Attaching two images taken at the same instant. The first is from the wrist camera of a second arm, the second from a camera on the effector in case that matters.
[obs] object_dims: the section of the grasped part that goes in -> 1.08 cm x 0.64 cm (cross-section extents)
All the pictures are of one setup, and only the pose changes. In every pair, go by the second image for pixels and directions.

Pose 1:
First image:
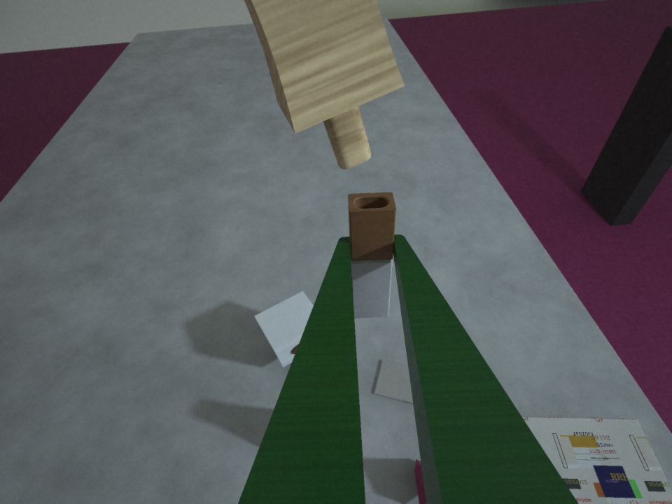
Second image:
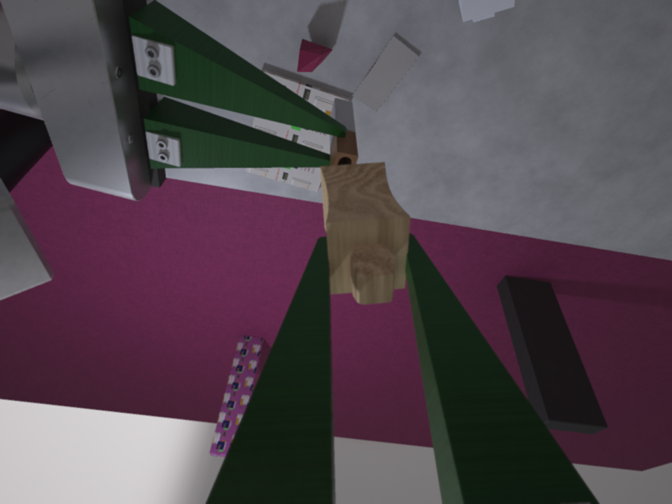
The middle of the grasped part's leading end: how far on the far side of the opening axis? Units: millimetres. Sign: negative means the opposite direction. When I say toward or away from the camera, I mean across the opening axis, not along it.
-4.9
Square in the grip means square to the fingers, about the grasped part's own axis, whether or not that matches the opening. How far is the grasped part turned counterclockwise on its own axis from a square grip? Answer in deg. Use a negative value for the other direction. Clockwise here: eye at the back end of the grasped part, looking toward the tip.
0
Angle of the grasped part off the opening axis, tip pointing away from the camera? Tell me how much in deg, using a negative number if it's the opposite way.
14
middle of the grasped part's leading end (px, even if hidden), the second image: (348, 177)
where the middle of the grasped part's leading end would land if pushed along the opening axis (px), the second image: (347, 158)
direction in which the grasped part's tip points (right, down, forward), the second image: [-0.08, -0.58, 0.81]

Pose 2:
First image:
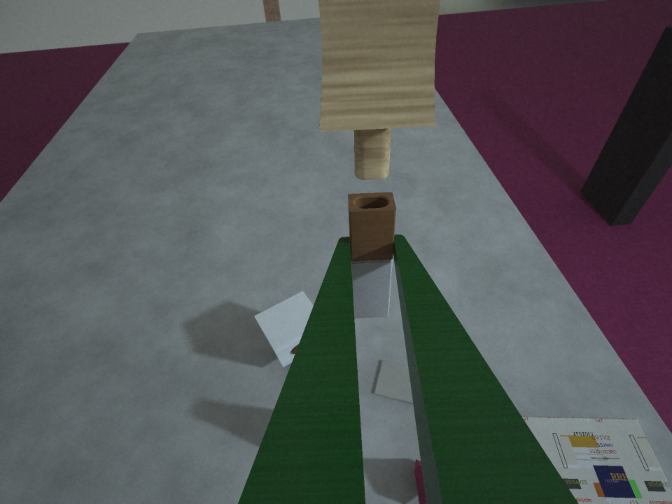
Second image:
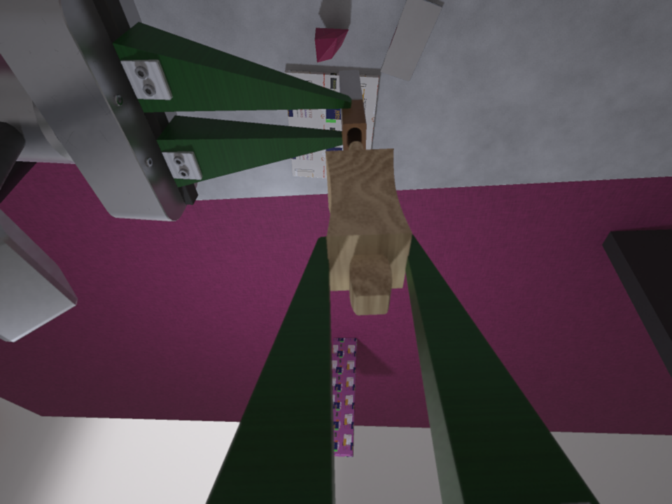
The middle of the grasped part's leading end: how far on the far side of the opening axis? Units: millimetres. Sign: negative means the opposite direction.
0.0
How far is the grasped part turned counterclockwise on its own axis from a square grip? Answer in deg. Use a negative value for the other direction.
0
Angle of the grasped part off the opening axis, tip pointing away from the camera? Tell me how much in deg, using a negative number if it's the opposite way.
0
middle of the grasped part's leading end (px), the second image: (355, 151)
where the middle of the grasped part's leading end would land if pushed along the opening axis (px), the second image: (354, 138)
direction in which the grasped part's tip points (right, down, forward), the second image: [-0.03, -0.76, 0.64]

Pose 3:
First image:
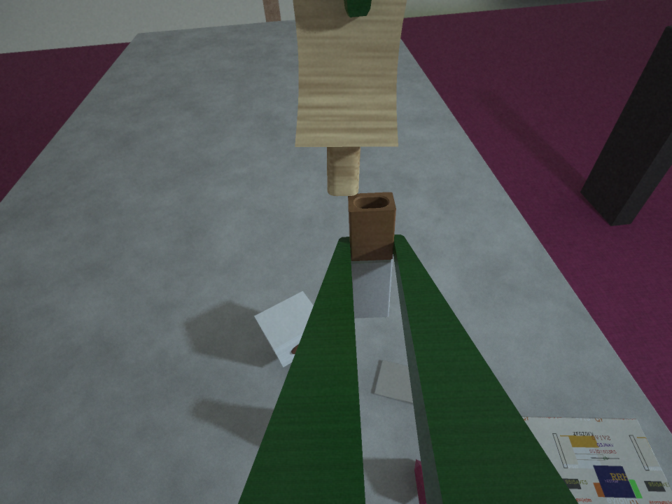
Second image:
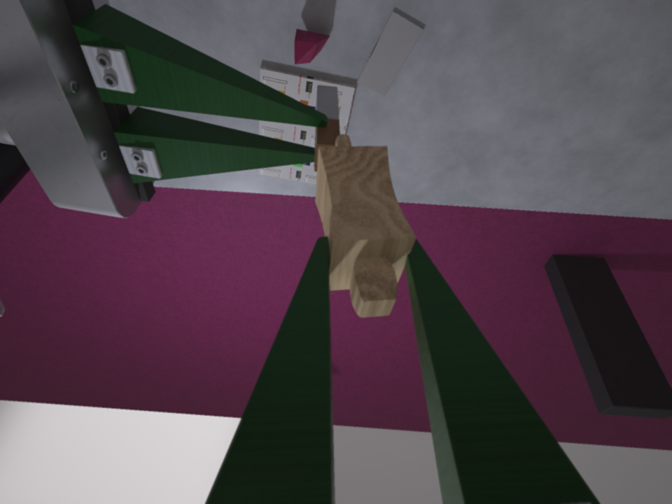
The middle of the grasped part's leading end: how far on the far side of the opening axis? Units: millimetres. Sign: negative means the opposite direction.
-8.5
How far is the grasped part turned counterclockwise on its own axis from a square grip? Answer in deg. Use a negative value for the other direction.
-7
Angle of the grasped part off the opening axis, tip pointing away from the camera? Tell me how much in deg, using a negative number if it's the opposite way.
-4
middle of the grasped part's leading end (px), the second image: (342, 143)
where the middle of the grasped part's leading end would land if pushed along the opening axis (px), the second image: (342, 142)
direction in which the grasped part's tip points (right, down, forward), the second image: [-0.13, -0.81, 0.57]

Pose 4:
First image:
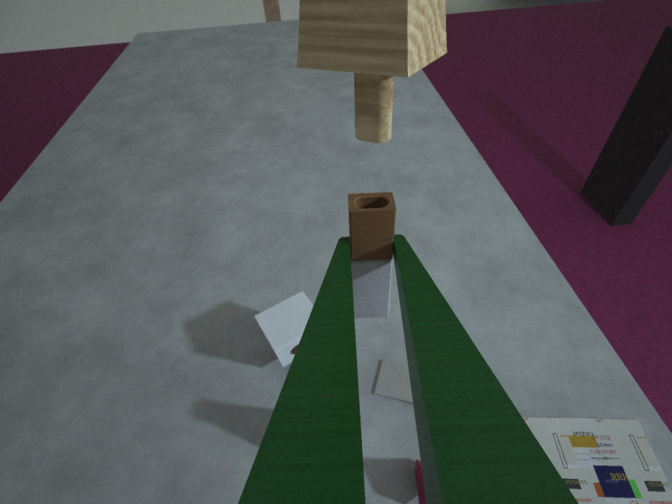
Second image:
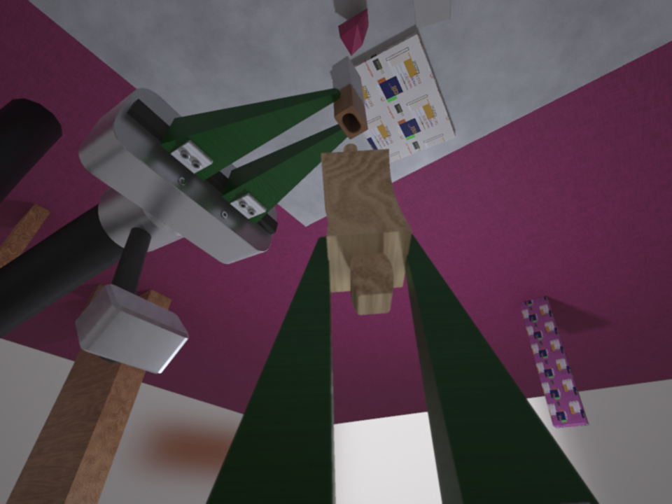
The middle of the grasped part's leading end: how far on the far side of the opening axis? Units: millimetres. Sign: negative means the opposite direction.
0.9
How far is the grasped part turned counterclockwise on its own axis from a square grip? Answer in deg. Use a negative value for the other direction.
0
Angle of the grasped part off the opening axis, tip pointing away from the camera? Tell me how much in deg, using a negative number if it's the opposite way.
1
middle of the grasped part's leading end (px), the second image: (350, 153)
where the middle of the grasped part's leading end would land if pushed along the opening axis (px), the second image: (348, 125)
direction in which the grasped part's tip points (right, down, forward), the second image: [-0.07, -0.75, 0.66]
